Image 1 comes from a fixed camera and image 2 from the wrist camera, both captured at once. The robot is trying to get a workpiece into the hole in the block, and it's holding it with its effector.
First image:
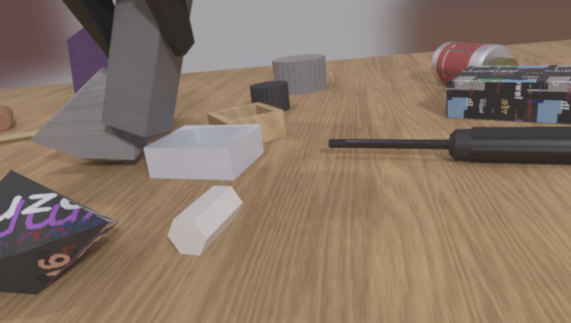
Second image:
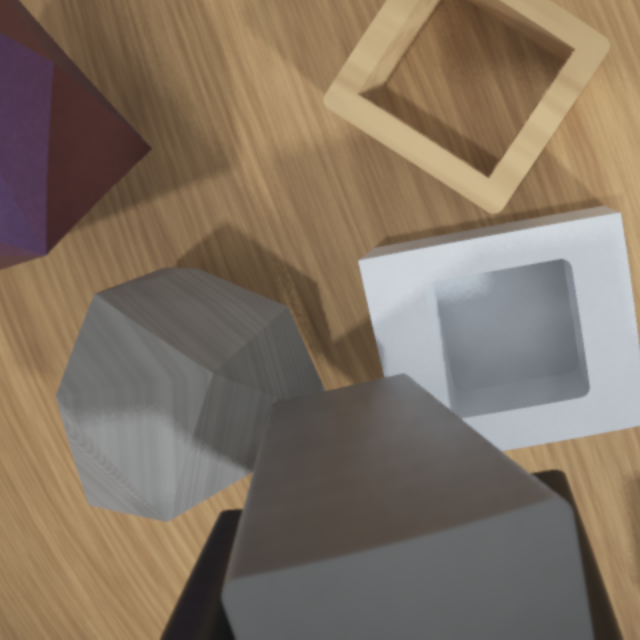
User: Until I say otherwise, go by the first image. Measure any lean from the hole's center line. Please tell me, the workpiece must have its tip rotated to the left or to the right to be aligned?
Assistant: To the right.
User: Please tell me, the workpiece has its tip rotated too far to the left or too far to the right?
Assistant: Too far to the left.
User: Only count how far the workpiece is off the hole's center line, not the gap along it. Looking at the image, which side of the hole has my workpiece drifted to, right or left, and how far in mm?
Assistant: Left, 35 mm
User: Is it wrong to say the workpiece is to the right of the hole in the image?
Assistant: Yes
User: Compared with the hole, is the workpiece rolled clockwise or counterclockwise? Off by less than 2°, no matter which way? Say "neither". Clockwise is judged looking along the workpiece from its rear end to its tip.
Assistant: neither
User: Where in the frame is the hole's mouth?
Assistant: (205, 135)
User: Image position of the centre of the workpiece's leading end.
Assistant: (137, 126)
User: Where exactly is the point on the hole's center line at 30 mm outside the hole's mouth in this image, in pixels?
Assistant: (196, 81)
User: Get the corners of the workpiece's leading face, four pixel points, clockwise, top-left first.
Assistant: (99, 122), (131, 116), (172, 129), (144, 137)
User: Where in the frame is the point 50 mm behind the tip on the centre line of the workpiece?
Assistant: (150, 32)
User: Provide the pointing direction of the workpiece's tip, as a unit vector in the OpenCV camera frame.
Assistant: [-0.23, 0.93, 0.30]
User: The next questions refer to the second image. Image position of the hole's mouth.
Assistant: (509, 341)
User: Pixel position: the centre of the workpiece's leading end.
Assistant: (355, 456)
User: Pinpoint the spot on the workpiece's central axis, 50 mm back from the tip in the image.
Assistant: (390, 561)
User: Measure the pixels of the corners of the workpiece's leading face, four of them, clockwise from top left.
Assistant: (268, 403), (409, 371), (439, 504), (304, 537)
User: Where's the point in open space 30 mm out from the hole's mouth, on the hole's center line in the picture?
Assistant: (516, 397)
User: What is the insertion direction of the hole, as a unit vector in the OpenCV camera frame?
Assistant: [0.05, -0.19, 0.98]
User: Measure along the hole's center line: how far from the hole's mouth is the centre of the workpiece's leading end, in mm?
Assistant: 10 mm
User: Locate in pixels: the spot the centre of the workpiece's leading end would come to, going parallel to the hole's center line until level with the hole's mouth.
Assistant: (364, 435)
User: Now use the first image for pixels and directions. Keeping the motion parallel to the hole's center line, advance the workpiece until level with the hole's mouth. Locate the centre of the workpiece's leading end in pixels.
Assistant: (141, 143)
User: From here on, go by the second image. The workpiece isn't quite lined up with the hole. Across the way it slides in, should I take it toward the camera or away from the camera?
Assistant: toward
